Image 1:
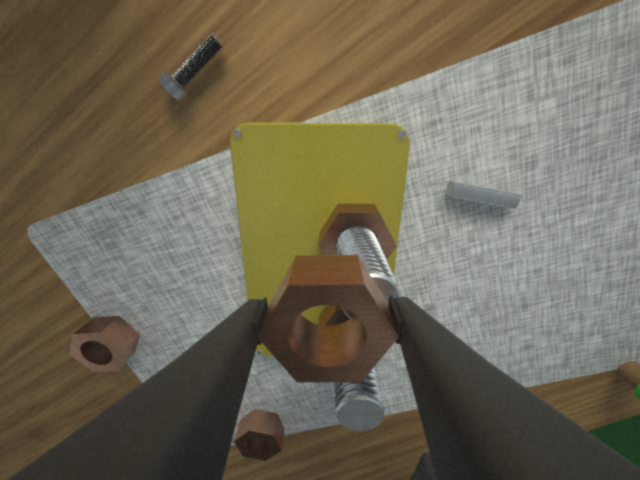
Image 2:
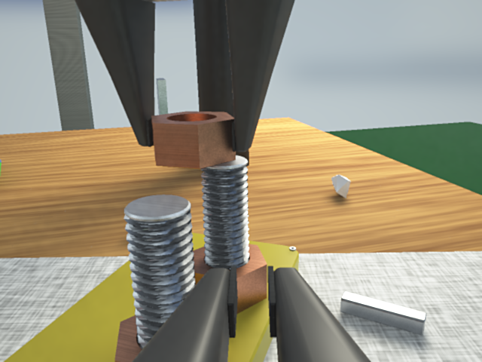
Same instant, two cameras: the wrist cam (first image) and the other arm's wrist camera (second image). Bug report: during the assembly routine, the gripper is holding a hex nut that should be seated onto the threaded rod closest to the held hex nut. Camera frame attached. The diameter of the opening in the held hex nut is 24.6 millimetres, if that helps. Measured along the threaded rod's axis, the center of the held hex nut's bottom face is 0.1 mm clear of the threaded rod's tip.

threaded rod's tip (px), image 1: (370, 301)
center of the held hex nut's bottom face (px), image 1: (327, 300)
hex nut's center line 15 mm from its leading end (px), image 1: (327, 326)
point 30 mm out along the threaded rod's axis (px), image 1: (385, 363)
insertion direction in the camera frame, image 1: [0.03, -0.38, 0.93]
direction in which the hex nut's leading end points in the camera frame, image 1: [0.03, -0.38, 0.93]
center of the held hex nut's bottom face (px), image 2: (193, 157)
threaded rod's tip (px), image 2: (224, 160)
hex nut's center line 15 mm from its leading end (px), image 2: (192, 128)
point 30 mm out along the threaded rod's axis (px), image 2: (222, 98)
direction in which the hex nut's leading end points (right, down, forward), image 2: [0.02, 0.95, 0.30]
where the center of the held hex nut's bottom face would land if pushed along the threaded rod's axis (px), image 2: (193, 157)
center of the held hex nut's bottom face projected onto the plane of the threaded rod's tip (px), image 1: (327, 299)
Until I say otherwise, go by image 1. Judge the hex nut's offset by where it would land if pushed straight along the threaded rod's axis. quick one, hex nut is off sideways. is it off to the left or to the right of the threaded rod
to the left
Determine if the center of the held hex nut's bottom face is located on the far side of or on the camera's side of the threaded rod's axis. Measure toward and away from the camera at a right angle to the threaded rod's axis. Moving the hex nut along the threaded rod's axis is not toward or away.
camera's side
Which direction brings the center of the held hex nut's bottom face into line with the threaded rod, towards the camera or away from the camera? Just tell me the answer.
away
